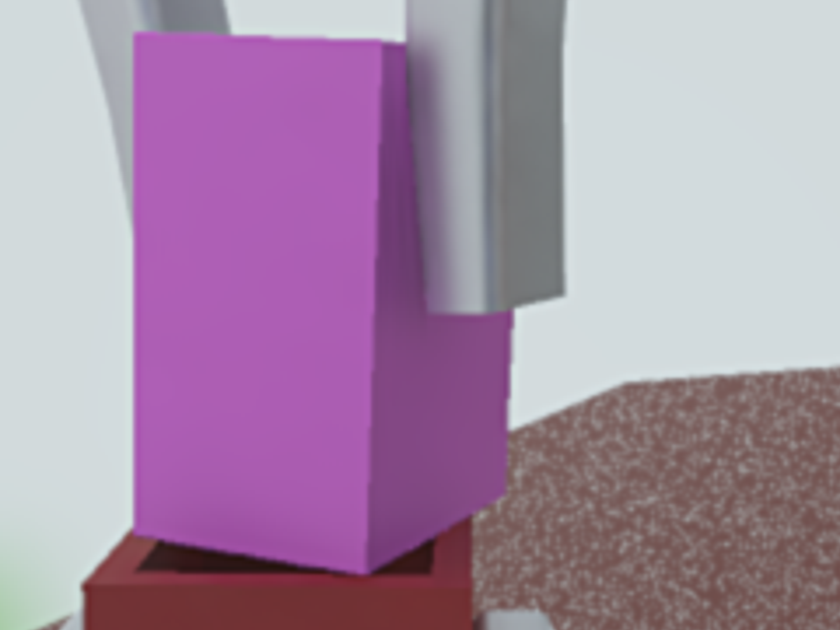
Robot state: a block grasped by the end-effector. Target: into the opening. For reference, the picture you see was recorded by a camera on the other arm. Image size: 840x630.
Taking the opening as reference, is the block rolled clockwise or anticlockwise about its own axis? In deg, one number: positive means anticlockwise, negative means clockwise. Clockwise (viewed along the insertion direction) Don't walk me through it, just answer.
-23.0
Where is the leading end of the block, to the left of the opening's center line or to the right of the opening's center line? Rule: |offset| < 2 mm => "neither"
right
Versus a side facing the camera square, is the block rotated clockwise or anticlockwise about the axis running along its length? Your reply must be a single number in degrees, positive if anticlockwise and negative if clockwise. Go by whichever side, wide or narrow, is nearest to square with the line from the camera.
-27.8
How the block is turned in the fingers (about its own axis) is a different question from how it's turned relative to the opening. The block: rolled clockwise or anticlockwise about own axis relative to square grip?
anticlockwise
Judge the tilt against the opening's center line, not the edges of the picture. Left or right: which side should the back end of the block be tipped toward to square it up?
Left
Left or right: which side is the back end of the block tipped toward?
Right
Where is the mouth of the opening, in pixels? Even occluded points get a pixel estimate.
[304, 525]
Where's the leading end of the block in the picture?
[332, 515]
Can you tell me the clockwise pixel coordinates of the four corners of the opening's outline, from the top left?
[201, 485], [440, 488], [432, 575], [132, 572]
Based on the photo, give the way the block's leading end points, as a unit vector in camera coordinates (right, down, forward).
[-0.05, 0.98, 0.21]
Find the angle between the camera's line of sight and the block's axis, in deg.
74.7
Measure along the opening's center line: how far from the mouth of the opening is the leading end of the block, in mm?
1 mm
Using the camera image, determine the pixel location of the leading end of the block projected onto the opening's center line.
[303, 518]
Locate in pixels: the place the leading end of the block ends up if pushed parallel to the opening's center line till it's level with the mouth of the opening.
[332, 522]
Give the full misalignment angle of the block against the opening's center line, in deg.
2.2
